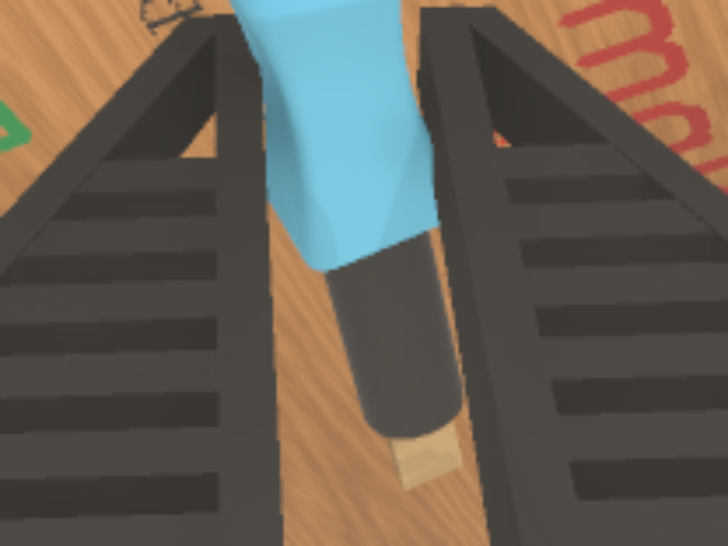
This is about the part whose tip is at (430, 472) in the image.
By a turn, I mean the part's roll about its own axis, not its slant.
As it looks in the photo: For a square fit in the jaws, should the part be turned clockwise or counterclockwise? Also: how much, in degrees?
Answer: clockwise, 18 degrees

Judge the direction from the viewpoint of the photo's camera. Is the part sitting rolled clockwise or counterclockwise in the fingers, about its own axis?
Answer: counterclockwise

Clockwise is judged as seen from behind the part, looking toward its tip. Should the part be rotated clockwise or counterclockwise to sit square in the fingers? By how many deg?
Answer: clockwise, 18 degrees

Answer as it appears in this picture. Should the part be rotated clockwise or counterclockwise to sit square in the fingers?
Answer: clockwise
